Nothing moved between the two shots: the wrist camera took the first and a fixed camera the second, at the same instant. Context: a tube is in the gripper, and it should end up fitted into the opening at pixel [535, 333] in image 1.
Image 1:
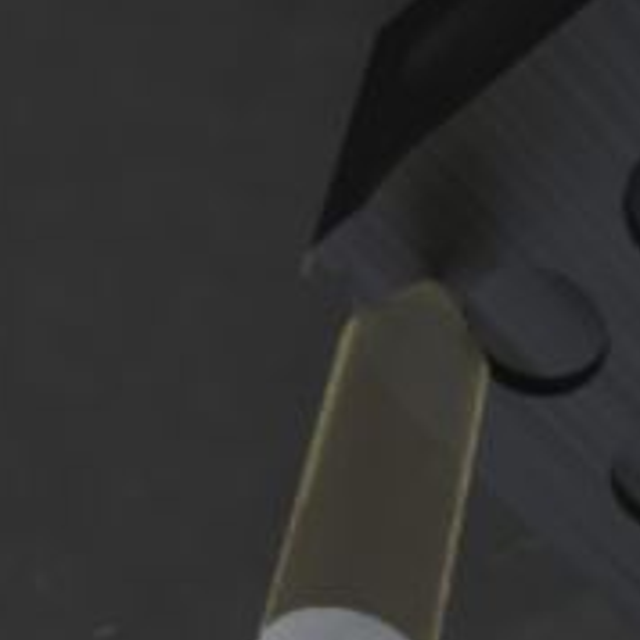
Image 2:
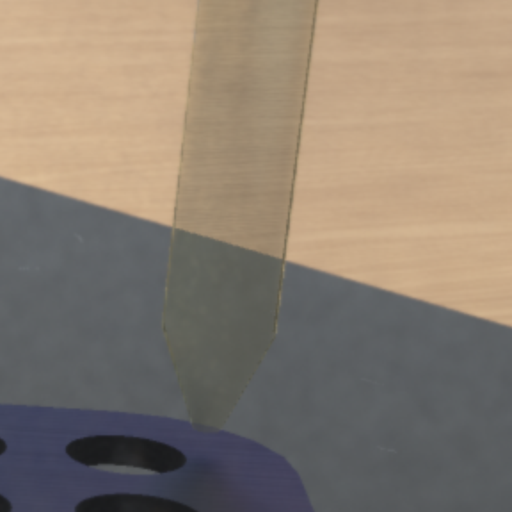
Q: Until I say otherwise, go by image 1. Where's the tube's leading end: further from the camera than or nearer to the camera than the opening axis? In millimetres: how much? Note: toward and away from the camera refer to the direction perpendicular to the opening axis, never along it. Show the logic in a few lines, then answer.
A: Image 1: tip at [429, 296], opening at [535, 333]
Image 2: tip at [206, 428], opening at [125, 454]
Let g be the gap along the axis, d the offset away from image 1's camera, and s the offset to the right in image 1
s ≈ -9.7 mm
In image 1 it looks -0.8 mm out along the axis: 0.52 g + 0.85 d + 0.04 s = -0.8
In image 2 it looks 3.7 mm out along the axis: 0.95 g + 0.23 d - 0.2 s = 3.7
Solving: g = 2.3 mm, d = -1.9 mm
Answer: Nearer, 1.9 mm
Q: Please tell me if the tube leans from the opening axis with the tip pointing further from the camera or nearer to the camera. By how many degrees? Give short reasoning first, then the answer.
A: Tip at [429, 296]
30 mm back along its center line: [384, 492]
If it were straight, that would be at [384, 492]
The difference has a component of 0.0 px nearer to the camera
At about 10.12 px/mm, that's 0.0 / 10.12 = 0.0 mm
Its tail end leans asin(0.0 / 30) = 0° that way
Answer: 0°
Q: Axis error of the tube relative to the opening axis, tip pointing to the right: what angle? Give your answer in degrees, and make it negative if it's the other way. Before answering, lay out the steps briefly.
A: Tip at [429, 296]
30 mm back along its center line: [384, 492]
If it were straight, that would be at [384, 492]
The difference has a component of 0.0 px to the left
At about 12.97 px/mm, that's 0.0 / 12.97 = 0.0 mm
Its tail end leans asin(0.0 / 30) = 0° that way
Answer: 0
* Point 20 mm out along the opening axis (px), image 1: [514, 457]
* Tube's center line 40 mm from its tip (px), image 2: [249, 67]
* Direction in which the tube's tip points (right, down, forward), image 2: [-0.06, 0.92, 0.39]
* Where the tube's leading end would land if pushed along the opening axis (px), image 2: [204, 448]
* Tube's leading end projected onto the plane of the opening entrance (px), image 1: [433, 282]
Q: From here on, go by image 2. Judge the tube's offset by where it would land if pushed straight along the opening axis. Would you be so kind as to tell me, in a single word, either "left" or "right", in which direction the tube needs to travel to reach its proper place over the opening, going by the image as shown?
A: left
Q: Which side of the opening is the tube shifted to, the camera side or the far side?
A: The far side, 5.0 mm.
